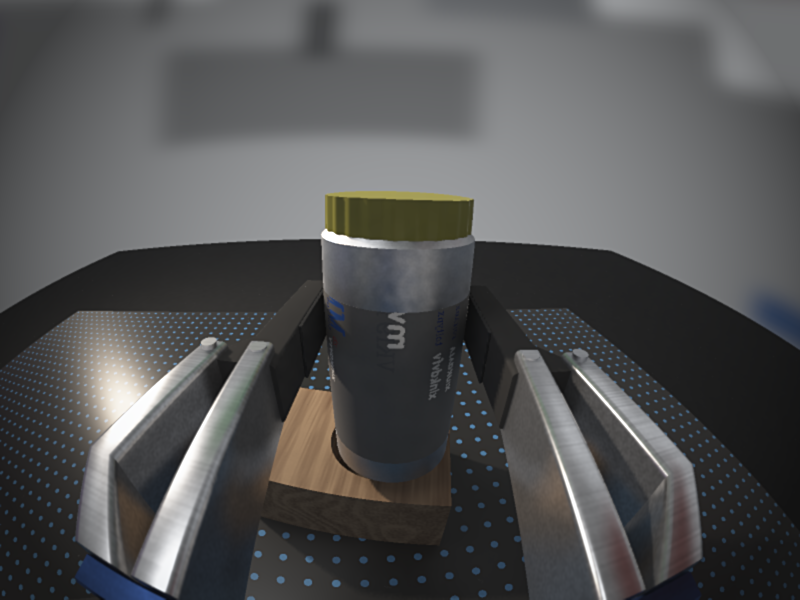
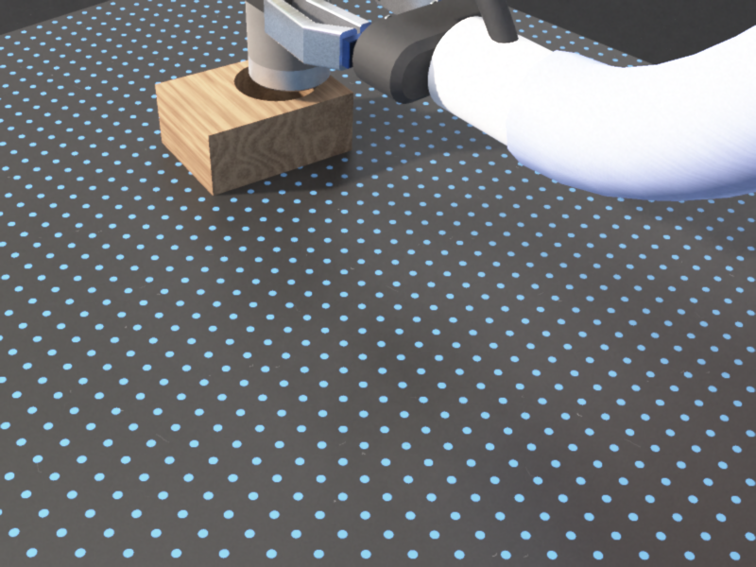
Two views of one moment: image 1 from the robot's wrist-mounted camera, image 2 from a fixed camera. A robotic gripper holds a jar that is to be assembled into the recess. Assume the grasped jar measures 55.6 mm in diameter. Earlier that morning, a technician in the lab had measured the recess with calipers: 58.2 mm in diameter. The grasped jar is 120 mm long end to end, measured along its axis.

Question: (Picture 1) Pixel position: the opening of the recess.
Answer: (383, 439)
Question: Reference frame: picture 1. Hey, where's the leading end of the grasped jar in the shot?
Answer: (391, 442)
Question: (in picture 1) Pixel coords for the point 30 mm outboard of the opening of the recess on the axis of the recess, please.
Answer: (383, 398)
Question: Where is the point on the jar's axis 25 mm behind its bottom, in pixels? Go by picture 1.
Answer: (392, 406)
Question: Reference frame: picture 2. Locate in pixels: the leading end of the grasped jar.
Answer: (289, 73)
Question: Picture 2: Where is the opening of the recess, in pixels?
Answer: (276, 80)
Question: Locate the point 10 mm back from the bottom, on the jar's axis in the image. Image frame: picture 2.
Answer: (289, 60)
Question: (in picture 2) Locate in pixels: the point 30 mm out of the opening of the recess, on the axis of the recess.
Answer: (275, 40)
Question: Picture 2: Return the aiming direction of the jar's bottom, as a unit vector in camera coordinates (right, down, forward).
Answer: [-0.04, 0.77, 0.64]
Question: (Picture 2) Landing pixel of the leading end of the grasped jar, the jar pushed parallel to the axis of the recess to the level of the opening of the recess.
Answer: (290, 84)
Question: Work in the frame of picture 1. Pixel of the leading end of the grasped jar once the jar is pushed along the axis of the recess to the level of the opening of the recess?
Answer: (391, 452)
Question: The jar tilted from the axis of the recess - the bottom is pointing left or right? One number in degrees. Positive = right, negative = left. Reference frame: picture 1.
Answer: 0.0
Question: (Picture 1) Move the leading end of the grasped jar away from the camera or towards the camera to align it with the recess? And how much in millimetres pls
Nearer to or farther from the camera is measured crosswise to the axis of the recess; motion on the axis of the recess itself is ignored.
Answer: 9.6 mm away
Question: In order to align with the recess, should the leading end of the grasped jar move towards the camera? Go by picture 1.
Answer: no
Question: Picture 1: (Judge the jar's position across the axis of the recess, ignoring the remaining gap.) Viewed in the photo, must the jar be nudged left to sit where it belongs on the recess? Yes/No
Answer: Yes
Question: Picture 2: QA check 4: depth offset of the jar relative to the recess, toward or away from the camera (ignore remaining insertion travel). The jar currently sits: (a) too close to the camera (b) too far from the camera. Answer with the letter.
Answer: a
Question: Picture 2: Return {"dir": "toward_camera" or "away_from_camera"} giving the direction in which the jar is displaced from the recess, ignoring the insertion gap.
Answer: {"dir": "toward_camera"}
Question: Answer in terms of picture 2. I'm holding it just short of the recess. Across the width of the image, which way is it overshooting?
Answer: To the right.
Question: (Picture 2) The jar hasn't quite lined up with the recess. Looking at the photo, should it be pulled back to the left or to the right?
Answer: It should be pulled back to the left.
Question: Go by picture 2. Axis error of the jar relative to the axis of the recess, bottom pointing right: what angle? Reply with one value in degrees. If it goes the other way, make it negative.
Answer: 0.0
